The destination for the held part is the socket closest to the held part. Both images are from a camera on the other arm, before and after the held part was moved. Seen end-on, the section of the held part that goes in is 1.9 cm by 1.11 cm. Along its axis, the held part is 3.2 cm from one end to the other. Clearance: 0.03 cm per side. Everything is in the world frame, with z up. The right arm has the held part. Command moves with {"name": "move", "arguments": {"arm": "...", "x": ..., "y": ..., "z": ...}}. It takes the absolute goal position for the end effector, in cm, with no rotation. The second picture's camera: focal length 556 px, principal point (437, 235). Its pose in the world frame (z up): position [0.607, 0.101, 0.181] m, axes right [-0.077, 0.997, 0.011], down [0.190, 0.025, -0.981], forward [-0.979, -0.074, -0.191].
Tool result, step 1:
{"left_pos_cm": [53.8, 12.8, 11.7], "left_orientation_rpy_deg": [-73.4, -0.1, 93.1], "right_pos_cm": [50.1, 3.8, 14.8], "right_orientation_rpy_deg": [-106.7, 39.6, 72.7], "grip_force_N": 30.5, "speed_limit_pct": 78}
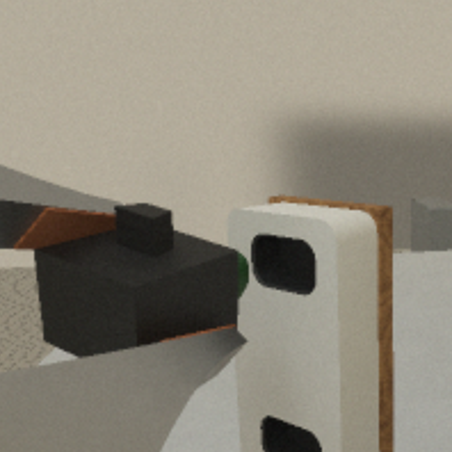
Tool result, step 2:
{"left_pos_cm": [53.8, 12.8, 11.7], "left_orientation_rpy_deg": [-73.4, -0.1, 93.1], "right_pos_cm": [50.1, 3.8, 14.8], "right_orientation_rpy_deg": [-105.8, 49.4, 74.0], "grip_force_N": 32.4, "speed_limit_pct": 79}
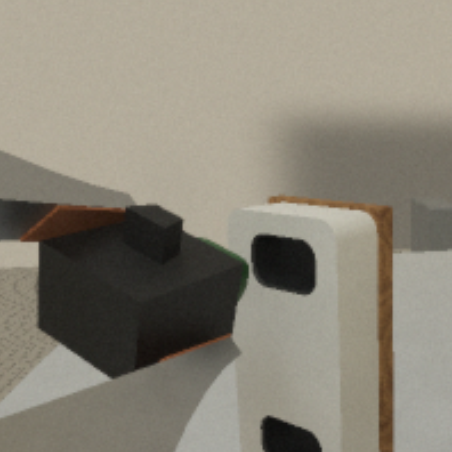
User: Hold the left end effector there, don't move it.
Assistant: {"name": "move", "arguments": {"arm": "left", "x": 53.8, "y": 12.8, "z": 11.7}}
